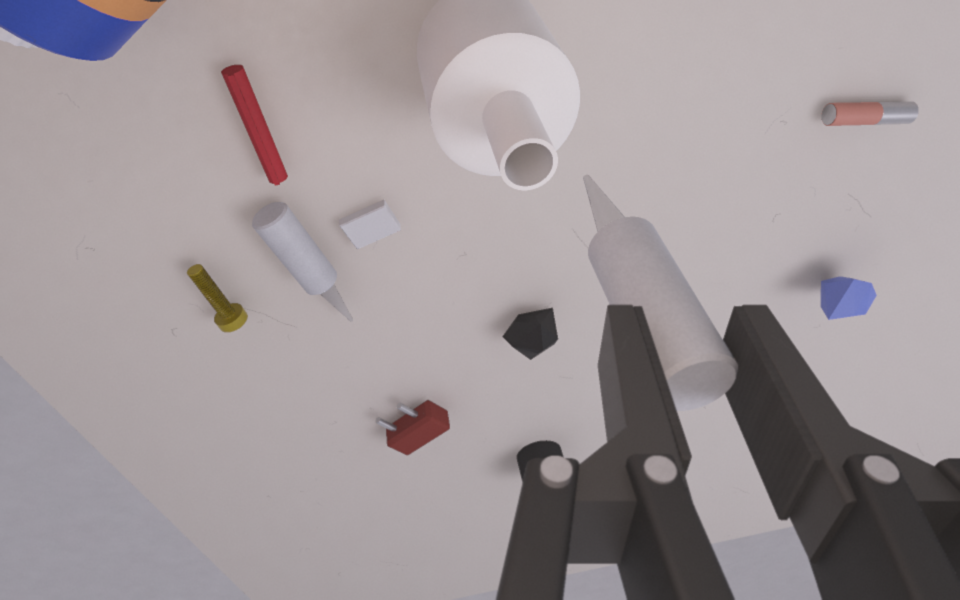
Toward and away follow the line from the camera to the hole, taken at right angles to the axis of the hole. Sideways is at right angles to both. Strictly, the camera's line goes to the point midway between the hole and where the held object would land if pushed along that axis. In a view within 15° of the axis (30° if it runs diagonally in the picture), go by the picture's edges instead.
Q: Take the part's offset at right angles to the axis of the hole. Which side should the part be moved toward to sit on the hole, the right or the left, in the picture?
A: left

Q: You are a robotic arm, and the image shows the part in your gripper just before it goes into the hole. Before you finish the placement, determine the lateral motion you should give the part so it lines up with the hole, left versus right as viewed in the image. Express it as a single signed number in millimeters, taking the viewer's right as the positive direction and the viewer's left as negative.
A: -13 mm

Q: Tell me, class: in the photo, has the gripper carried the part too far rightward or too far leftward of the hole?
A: It has carried it too far rightward.
